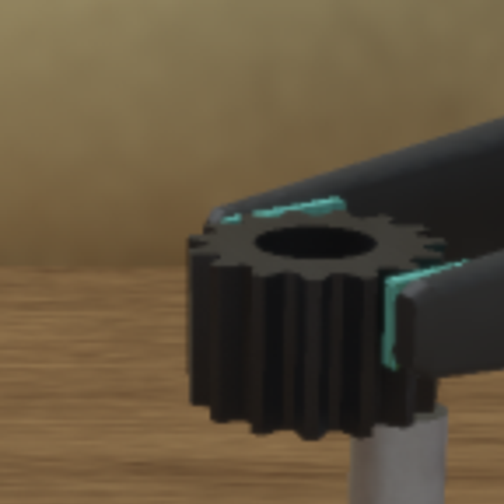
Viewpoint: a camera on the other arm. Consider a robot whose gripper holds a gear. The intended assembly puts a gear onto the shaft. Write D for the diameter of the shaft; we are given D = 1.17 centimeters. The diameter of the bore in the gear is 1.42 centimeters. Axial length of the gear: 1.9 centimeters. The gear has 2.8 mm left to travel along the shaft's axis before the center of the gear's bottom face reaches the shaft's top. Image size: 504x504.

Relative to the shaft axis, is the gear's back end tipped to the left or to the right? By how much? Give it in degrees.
0°
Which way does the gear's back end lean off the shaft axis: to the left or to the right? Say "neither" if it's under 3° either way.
neither
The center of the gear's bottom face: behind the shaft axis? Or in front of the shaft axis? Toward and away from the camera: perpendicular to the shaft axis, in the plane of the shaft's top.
In front
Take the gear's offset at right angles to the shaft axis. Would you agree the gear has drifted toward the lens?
Yes
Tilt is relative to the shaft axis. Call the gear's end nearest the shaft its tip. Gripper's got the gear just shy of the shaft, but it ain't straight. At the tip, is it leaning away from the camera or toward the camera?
Away
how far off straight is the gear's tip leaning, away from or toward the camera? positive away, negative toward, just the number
+6°
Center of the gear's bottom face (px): (312, 392)
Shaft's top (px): (399, 409)
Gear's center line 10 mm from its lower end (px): (313, 313)
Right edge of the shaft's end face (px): (448, 410)
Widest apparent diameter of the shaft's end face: 97 px
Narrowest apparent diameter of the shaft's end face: 26 px
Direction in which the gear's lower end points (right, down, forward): [0.01, 0.94, 0.33]
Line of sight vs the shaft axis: 74°
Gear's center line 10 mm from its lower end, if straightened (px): (313, 310)
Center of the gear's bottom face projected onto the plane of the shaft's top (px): (311, 415)
